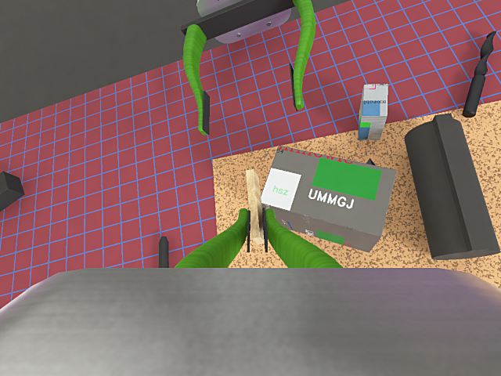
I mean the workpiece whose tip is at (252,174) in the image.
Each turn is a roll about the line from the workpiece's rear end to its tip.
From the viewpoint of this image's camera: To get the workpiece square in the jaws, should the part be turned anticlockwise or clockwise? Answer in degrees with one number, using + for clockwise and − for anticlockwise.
17.9
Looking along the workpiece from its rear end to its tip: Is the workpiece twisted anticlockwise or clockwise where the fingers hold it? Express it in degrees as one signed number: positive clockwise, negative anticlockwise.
-17.9
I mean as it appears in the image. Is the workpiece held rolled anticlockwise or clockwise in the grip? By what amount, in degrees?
Anticlockwise, 17.9°
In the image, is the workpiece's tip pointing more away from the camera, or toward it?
Away
